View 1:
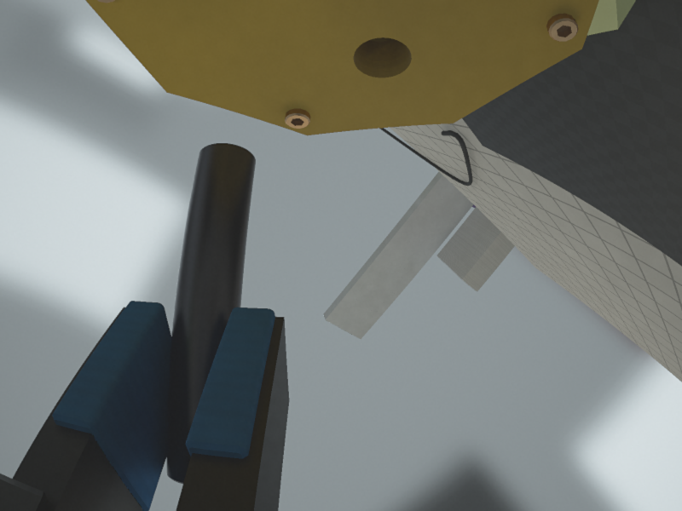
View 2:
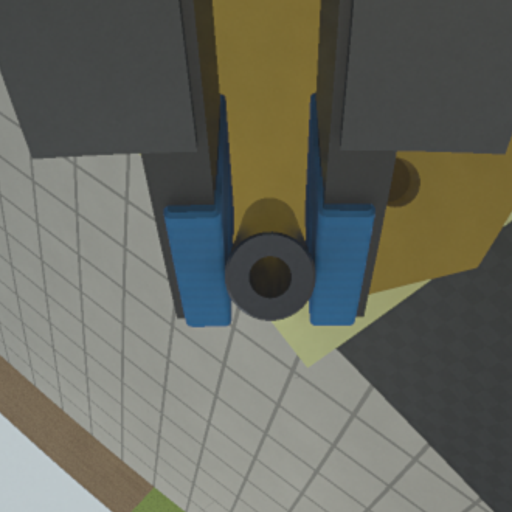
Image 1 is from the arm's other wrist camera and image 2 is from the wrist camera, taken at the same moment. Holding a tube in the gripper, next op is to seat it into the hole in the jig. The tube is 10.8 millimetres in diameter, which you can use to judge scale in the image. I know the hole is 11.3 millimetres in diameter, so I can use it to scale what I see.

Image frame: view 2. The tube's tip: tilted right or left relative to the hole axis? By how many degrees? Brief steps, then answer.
Tip at [269, 225]
50 mm back along its center line: [270, 270]
If it were straight, that would be at [270, 279]
The difference has a component of 0.1 px right
At about 8.03 px/mm, that's 0.1 / 8.03 = 0.0 mm
Its back end leans asin(0.0 / 50) = 0° that way
So: 0°
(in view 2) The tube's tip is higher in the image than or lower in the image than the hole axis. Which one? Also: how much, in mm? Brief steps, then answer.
Tip at [269, 225], hole at [395, 182]
Gap along the axis ≈ 19.9 mm
Pushed straight in, it lands at [269, 212]
Its miss has a component of 32.6 px down in the image
Scale that way ≈ 4.46 px/mm
Offset = 32.6 / 4.46 = 7.3 mm
So: 7.3 mm lower
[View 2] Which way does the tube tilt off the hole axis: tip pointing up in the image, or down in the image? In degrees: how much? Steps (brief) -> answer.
Tip at [269, 225]
50 mm back along its center line: [270, 270]
If it were straight, that would be at [270, 279]
The difference has a component of 9.6 px up in the image
At about 7.86 px/mm, that's 9.6 / 7.86 = 1.2 mm
Its back end leans asin(1.2 / 50) = 1° that way, so its tip points down in the image
So: 1° down
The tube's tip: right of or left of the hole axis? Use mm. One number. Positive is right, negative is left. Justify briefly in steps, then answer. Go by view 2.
Tip at [269, 225], hole at [395, 182]
Gap along the axis ≈ 19.9 mm
Pushed straight in, it lands at [269, 212]
Its miss has a component of 126.4 px left
Scale that way ≈ 4.47 px/mm
Offset = 126.4 / 4.47 = 28.3 mm
So: -28.3
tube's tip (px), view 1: [227, 159]
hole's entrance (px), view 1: [382, 58]
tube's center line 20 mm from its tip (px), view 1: [212, 263]
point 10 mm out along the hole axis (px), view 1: [385, 96]
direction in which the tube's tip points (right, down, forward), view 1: [0.01, -0.95, 0.31]
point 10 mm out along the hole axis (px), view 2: [404, 186]
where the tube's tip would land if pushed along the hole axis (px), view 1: [242, 79]
